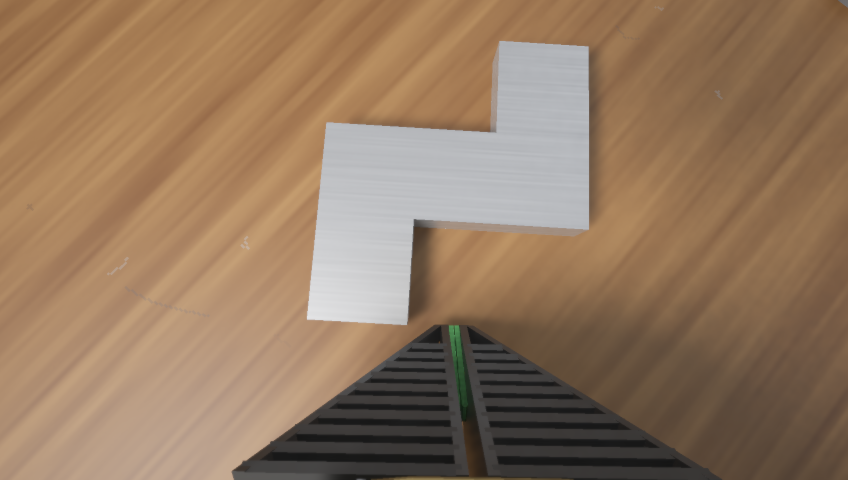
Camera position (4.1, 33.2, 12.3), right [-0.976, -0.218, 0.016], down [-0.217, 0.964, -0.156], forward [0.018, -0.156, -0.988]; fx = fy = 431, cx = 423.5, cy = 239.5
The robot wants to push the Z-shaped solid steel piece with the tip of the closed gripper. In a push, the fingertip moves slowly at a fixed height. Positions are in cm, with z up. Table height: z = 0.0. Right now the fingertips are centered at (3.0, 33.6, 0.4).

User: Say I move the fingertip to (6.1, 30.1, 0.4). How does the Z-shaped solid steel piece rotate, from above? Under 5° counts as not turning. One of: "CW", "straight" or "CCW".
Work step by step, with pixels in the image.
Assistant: The push goes from (453, 332) to (372, 185).
In the image, it goes mostly up.
The center of mass is at (454, 181).
The push's line passes left of the center of mass.
Pushing up, left of the center of mass, turns it clockwise.
Answer: CW

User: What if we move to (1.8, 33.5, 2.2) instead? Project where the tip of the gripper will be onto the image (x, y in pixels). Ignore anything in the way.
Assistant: (509, 342)
